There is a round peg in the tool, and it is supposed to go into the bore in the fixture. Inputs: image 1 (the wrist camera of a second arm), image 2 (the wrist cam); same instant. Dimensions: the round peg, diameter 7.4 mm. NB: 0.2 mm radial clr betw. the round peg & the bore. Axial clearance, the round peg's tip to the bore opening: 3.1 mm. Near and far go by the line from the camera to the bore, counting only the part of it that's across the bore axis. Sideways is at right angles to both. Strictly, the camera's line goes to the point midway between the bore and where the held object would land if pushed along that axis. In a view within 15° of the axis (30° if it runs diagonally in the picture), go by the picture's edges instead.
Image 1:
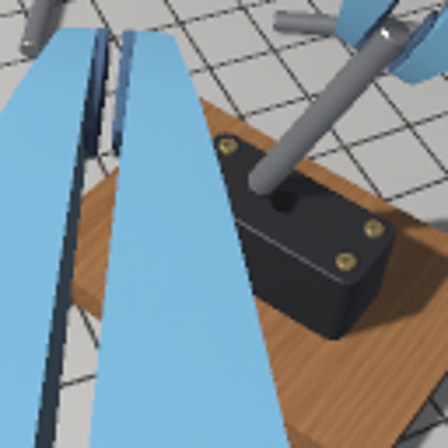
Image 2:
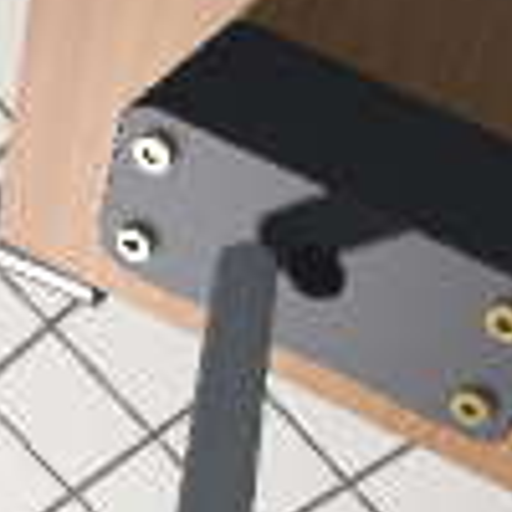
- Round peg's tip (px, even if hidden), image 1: (260,183)
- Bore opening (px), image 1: (285,201)
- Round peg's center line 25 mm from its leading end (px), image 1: (304,134)
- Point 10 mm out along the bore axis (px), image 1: (289,176)
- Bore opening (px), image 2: (315,271)
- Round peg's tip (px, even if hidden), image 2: (246,266)
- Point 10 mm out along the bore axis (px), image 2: (279,314)
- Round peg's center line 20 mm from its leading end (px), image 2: (233,370)
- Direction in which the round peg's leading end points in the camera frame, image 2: [0.02, -0.62, 0.78]
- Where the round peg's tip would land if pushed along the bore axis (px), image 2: (258,253)
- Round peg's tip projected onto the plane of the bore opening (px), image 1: (259,191)

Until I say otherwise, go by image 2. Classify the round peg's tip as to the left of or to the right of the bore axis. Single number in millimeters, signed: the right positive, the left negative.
-6.4

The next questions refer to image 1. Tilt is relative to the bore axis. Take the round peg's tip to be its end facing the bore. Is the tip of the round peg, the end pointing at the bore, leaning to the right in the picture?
No

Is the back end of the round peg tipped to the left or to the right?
right
